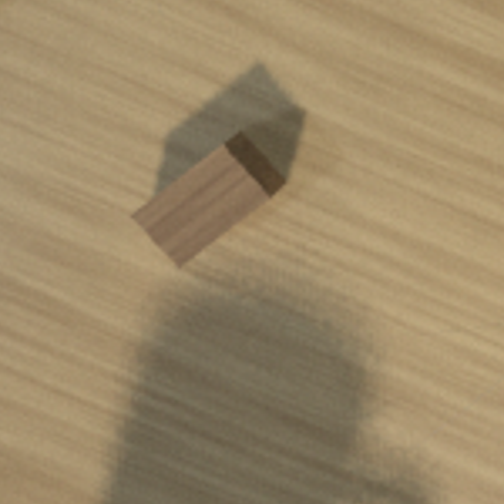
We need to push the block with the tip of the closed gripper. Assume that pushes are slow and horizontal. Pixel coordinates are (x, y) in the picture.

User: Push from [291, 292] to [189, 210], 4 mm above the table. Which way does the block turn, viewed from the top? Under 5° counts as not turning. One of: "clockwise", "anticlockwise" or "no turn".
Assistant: clockwise
